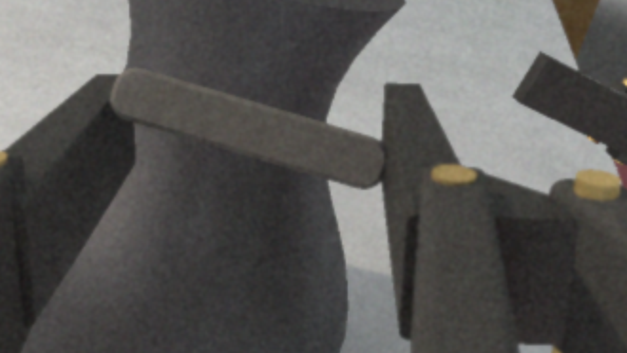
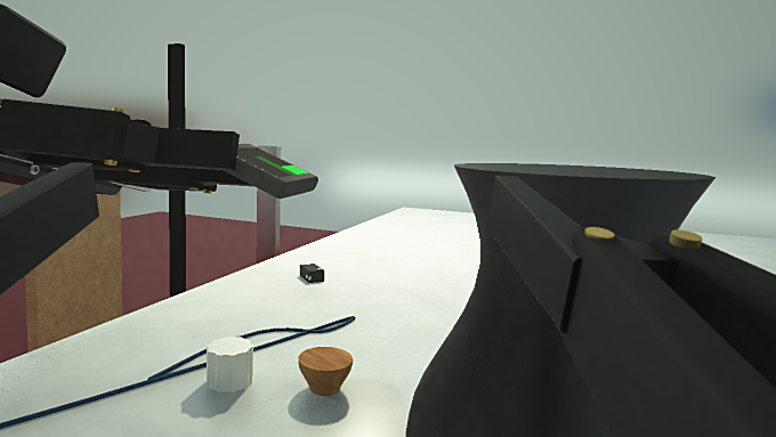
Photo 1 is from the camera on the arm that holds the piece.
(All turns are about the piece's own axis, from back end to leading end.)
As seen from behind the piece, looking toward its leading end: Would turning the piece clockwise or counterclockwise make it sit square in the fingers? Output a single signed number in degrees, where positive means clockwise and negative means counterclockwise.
-15
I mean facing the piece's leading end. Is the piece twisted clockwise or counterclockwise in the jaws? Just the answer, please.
counterclockwise
